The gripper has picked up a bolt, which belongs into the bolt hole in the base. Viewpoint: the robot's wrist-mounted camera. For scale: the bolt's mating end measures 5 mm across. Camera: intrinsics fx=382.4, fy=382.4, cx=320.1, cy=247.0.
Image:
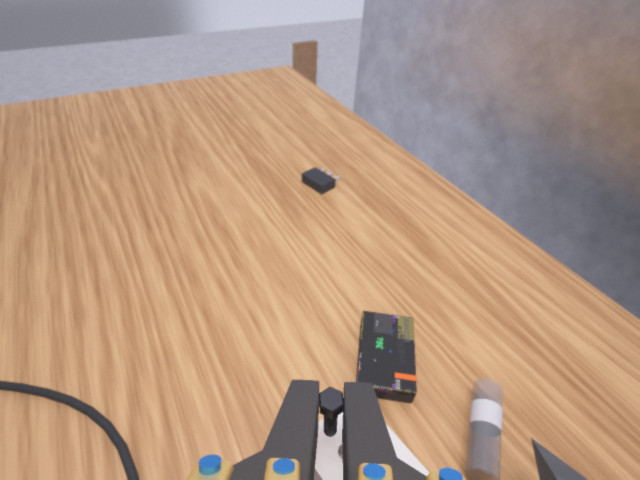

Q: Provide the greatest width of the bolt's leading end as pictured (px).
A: 14
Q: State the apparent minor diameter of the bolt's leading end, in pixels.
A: 13
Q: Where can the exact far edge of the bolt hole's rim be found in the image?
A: (348,442)
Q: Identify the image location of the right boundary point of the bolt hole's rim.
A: (355,452)
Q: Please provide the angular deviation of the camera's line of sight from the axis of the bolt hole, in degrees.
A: 20
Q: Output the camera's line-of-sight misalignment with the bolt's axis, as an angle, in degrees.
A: 22
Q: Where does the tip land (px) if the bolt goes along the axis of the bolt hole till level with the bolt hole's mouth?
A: (328,440)
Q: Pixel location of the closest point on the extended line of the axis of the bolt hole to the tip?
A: (349,440)
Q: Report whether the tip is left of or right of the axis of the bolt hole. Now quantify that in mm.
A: 7 mm left
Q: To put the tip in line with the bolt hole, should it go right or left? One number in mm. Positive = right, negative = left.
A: 7
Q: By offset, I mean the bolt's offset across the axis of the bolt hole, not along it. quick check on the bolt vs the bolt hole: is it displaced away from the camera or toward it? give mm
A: away from the camera, 2 mm
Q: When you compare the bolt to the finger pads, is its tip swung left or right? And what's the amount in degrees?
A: 0°
